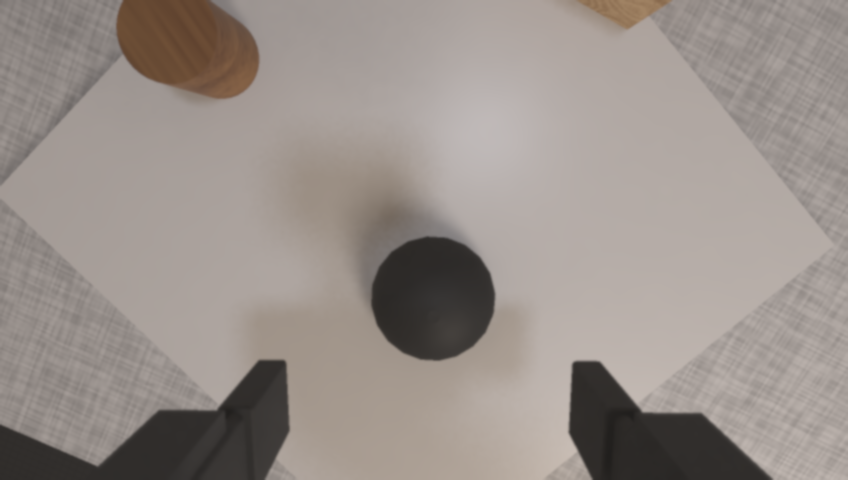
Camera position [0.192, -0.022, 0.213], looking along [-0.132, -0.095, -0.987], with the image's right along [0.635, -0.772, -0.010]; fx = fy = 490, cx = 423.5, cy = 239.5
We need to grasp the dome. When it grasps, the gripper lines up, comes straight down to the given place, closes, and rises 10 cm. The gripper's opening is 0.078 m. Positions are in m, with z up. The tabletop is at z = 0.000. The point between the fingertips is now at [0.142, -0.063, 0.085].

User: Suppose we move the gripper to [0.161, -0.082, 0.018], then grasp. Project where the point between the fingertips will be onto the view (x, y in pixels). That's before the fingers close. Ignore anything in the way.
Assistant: [493, 313]

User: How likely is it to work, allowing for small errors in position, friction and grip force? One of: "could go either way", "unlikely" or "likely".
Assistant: unlikely
